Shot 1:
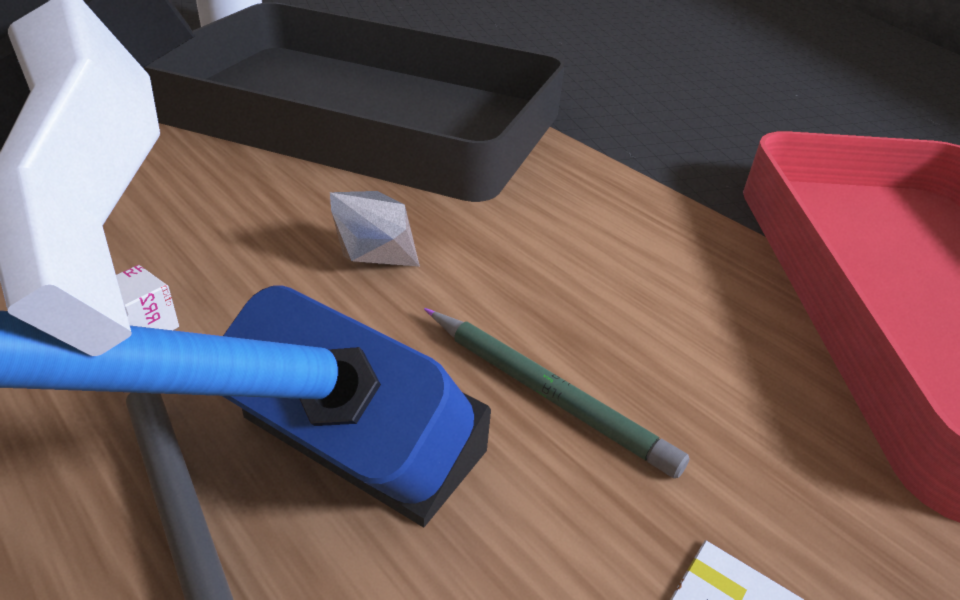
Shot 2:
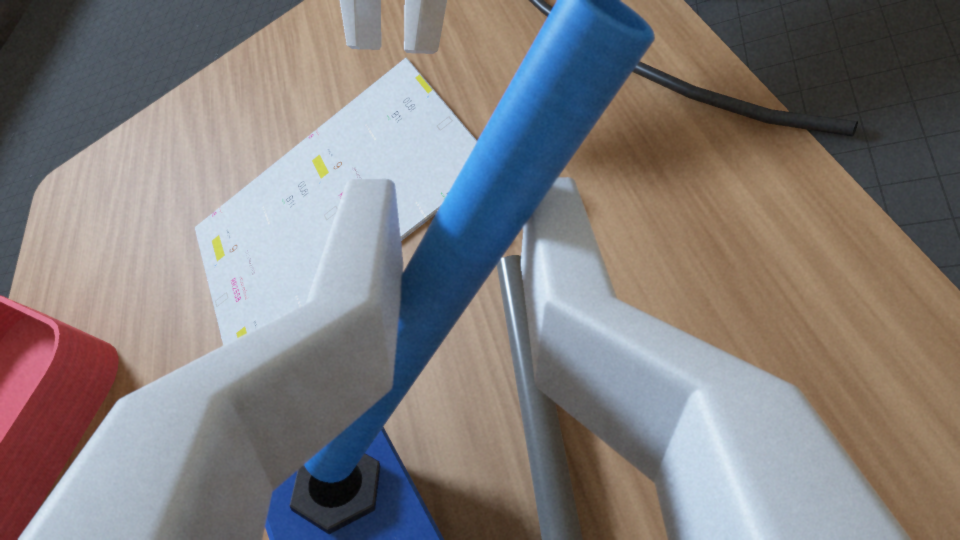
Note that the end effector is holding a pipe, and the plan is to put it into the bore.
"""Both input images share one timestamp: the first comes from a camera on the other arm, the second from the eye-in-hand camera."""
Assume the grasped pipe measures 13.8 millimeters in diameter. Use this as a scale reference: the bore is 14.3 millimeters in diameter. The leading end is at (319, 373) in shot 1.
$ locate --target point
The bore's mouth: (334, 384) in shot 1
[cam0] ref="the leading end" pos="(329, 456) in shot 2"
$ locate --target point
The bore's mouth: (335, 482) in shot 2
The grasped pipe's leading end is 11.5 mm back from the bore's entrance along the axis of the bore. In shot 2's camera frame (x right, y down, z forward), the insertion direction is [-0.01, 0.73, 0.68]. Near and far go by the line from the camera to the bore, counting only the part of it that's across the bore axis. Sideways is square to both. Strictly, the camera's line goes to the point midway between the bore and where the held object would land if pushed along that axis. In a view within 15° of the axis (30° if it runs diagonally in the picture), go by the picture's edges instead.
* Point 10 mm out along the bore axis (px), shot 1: (320, 372)
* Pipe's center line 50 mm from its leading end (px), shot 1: (142, 359)
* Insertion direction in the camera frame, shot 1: [0.21, 0.42, 0.88]
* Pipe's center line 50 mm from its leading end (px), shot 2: (402, 341)
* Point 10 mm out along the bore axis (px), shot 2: (329, 463)
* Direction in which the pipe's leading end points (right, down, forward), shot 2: [-0.45, 0.66, 0.60]
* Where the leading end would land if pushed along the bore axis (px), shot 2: (336, 478)
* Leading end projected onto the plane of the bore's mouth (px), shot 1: (335, 386)
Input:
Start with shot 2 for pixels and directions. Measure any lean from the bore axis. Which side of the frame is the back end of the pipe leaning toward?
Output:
Right
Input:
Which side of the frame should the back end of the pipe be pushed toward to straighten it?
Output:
Left
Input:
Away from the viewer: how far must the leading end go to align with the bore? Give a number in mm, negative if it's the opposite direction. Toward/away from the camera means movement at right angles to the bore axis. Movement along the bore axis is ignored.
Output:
-0.9
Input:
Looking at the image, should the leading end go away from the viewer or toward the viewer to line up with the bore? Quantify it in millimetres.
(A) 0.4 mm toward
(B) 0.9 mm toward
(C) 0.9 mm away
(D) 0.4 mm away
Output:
B
